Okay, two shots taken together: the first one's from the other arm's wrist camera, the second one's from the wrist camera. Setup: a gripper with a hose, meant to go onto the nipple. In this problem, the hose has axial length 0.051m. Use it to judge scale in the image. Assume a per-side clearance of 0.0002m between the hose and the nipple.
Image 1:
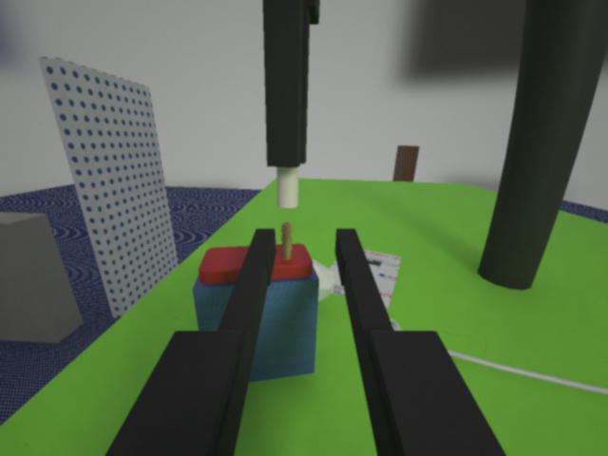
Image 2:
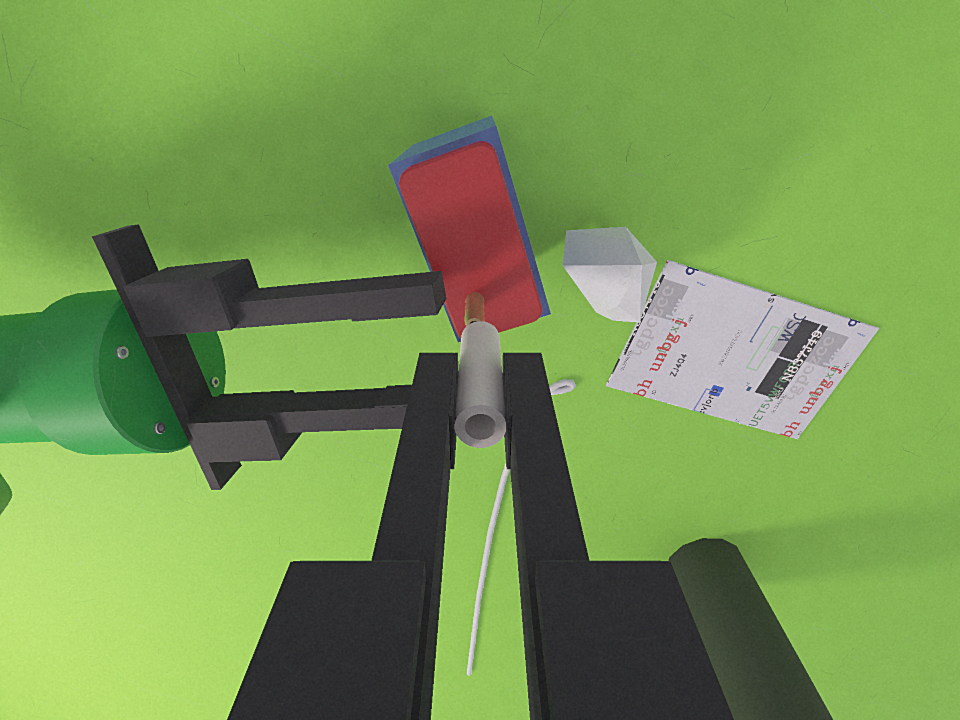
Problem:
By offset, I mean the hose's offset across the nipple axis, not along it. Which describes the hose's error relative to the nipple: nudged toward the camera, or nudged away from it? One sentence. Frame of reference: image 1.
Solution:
It's nudged away from the camera.
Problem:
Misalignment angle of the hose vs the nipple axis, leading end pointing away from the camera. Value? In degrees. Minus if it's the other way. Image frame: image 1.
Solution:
0
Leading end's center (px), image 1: [287, 206]
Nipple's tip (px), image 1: [286, 223]
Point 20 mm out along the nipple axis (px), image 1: [286, 191]
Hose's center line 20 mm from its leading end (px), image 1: [287, 173]
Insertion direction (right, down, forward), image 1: [-0.03, 0.94, 0.35]
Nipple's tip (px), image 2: [474, 325]
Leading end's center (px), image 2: [480, 338]
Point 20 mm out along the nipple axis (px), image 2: [473, 351]
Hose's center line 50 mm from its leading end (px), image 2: [480, 424]
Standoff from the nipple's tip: 10.6 mm
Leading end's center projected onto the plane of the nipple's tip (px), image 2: [480, 325]
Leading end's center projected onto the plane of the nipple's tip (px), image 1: [287, 222]
